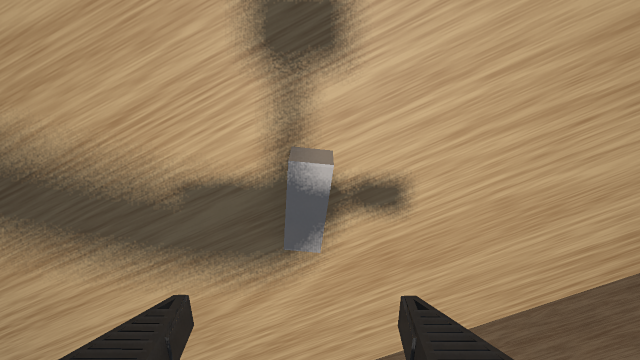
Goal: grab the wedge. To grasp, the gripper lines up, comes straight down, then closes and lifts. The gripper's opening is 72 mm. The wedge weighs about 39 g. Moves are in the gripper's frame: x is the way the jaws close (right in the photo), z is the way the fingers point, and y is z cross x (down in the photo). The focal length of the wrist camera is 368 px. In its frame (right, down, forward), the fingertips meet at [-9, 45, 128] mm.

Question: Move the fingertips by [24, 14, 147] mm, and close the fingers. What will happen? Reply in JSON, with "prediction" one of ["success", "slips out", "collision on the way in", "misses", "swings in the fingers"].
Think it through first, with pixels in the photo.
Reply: Open fingertips: [293, 179] and [392, 179]
Their height above the table: 7 mm
Way in: a finger hits the wedge at [291, 180].
Answer: {"prediction": "collision on the way in"}

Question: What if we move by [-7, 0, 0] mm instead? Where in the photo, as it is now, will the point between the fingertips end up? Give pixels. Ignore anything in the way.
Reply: [275, 310]

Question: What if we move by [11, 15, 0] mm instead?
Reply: [328, 342]

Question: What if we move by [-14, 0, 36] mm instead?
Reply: [269, 251]

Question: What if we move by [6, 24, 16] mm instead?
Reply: [313, 326]
